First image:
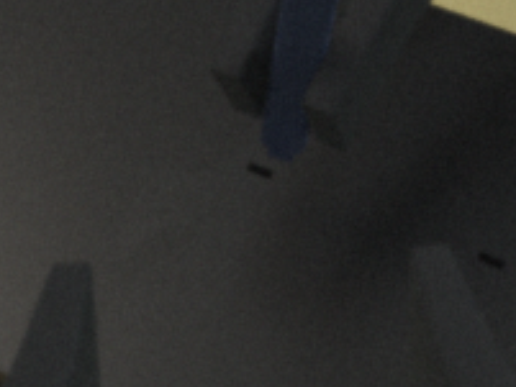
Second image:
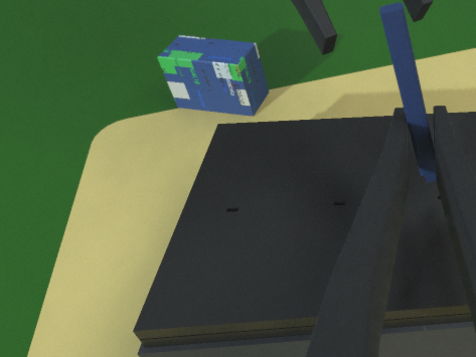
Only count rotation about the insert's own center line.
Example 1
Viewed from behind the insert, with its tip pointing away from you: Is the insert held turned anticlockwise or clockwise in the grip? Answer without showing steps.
anticlockwise
